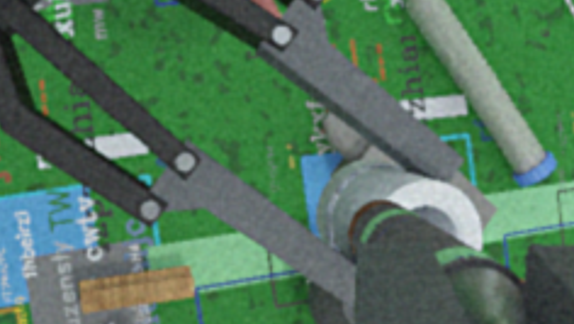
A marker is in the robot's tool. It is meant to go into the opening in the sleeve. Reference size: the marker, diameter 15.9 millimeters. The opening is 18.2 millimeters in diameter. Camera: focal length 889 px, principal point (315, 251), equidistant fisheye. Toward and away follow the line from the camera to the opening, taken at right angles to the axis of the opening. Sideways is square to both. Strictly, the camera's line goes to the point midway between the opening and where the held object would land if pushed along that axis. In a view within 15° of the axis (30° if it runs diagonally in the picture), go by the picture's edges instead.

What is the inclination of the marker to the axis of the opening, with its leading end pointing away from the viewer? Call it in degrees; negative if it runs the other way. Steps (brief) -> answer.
Leading end at (381, 232)
50 mm back along its center line: (417, 265)
If it were straight, that would be at (465, 276)
The difference has a component of 44.9 px toward the viewer
At about 4.97 px/mm, that's 44.9 / 4.97 = 9.0 mm
Its rear end leans asin(9.0 / 50) = 10° that way, so its leading end points away from the viewer
Answer: +10
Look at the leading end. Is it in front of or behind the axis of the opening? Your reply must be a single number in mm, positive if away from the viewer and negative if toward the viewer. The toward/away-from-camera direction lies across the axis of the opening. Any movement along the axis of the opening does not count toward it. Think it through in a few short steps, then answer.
Leading end at (381, 232), opening at (426, 241)
Gap along the axis ≈ 10.4 mm
Pushed straight in, it lands at (368, 225)
Its miss has a component of 59.1 px toward the viewer
Scale that way ≈ 3.73 px/mm
Offset = 59.1 / 3.73 = 15.8 mm
Answer: -15.8
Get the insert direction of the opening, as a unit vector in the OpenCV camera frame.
[-0.24, -0.18, 0.95]
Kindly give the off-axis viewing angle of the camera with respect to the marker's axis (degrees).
10
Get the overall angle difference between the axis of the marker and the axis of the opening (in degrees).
11
